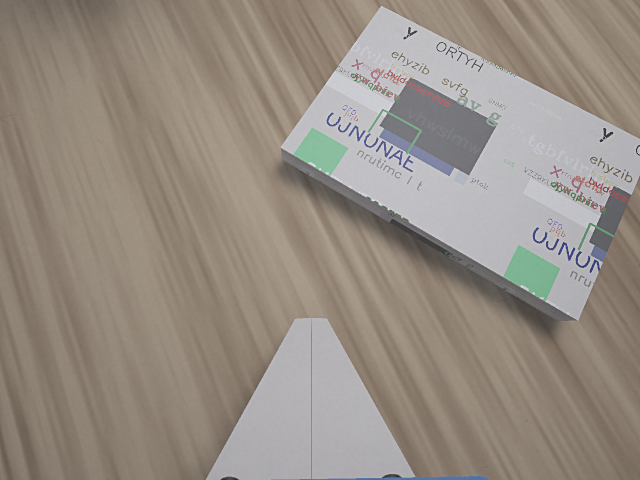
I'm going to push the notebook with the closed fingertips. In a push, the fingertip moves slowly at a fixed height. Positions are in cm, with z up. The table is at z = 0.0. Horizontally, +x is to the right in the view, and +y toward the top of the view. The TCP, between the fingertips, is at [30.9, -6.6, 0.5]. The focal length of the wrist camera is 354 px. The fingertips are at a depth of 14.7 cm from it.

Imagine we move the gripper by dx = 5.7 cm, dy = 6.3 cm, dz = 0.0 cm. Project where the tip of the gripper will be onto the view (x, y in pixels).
[434, 181]

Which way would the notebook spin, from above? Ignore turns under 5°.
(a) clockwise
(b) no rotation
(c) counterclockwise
b

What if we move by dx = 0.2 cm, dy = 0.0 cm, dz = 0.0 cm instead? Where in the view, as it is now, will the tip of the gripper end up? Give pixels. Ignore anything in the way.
[316, 321]

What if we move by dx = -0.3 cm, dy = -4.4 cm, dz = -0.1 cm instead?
[303, 438]

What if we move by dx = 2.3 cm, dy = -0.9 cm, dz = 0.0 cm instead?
[367, 344]
